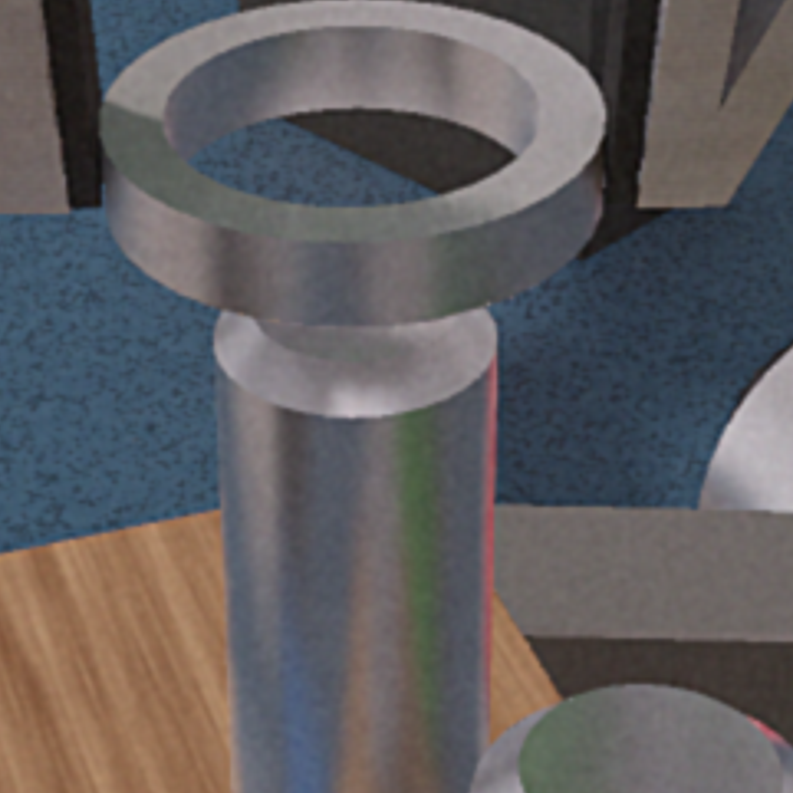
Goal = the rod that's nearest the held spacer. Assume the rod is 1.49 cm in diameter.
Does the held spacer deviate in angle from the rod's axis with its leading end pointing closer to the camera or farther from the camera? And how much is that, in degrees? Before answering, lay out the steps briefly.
Leading end at [353, 196]
10 mm back along its center line: [350, 23]
If it were straight, that would be at [351, 23]
The difference has a component of 0.0 px farther from the camera
At about 9.1 px/mm, that's 0.0 / 9.1 = 0.0 mm
Its upper end leans asin(0.0 / 10) = 0° that way
Answer: 0°
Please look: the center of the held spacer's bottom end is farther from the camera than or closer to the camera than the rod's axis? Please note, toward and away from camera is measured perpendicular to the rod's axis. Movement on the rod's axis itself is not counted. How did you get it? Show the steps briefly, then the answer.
Leading end at [353, 196], rod at [354, 303]
Gap along the axis ≈ 5.6 mm
Pushed straight on, it lands at [354, 288]
Its miss has a component of 14.9 px farther from the camera
Scale that way ≈ 10.25 px/mm
Offset = 14.9 / 10.25 = 1.5 mm
Answer: farther
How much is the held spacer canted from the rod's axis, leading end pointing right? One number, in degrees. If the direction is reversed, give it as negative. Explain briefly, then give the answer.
Leading end at [353, 196]
10 mm back along its center line: [350, 23]
If it were straight, that would be at [351, 23]
The difference has a component of 1.0 px left
At about 20.09 px/mm, that's 1.0 / 20.09 = 0.0 mm
Its upper end leans asin(0.0 / 10) = 0° that way
Answer: 0
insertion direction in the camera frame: [0.02, 0.87, 0.49]
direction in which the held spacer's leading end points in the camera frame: [0.03, 0.87, 0.49]
